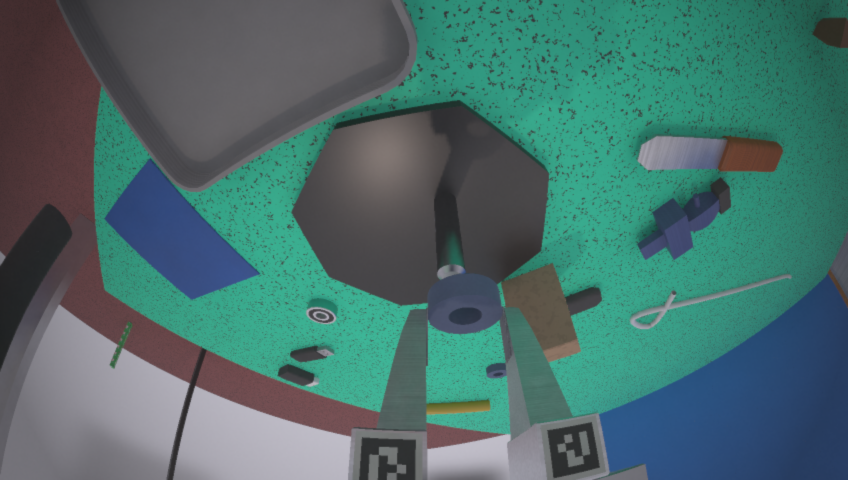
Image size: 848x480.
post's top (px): (451, 277)
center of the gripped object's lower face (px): (463, 295)
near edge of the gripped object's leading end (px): (461, 272)
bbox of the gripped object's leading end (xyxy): [427, 272, 498, 314]
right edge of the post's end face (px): (461, 276)
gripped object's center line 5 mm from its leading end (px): (464, 307)
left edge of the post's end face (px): (442, 278)
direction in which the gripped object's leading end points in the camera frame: [0.00, -0.71, 0.71]
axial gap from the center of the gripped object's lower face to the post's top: 10.0 mm
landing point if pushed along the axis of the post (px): (461, 272)
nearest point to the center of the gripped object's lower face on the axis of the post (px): (453, 300)
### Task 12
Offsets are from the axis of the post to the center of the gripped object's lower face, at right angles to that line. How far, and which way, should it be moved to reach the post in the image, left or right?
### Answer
3.5 mm left
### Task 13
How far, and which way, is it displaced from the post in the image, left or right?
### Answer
3.5 mm right
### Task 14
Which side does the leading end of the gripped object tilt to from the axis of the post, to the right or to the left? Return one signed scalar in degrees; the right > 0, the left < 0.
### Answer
0.4
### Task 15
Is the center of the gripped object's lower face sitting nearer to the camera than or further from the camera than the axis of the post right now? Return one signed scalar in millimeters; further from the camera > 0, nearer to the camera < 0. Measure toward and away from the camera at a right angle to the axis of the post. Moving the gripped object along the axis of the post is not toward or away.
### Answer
-2.3
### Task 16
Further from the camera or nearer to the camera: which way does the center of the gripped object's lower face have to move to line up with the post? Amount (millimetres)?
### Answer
further, 2.3 mm
